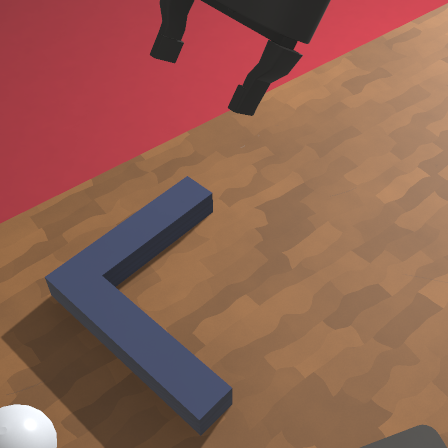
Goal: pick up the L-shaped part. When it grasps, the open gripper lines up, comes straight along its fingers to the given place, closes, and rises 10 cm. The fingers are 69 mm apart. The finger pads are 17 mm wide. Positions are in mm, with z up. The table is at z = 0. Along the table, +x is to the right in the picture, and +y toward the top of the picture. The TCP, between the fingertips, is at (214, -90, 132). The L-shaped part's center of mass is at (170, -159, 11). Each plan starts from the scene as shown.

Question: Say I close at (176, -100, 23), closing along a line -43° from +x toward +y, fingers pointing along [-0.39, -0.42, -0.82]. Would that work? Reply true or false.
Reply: true

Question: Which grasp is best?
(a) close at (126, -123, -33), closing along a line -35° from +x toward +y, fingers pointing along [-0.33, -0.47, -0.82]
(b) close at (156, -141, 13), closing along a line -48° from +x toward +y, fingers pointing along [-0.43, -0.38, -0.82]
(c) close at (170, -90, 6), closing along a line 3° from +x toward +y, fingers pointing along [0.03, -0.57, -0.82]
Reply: (b)

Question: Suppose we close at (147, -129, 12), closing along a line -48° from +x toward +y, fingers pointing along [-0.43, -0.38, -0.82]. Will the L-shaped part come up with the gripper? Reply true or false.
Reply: true

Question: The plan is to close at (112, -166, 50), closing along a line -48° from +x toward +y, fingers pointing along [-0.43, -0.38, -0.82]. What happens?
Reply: The fingers miss it, and close on air.

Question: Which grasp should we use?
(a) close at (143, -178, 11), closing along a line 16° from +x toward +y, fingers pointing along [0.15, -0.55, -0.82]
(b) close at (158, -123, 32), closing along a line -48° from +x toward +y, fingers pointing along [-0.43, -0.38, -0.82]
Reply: (a)

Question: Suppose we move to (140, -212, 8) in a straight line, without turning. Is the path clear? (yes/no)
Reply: no
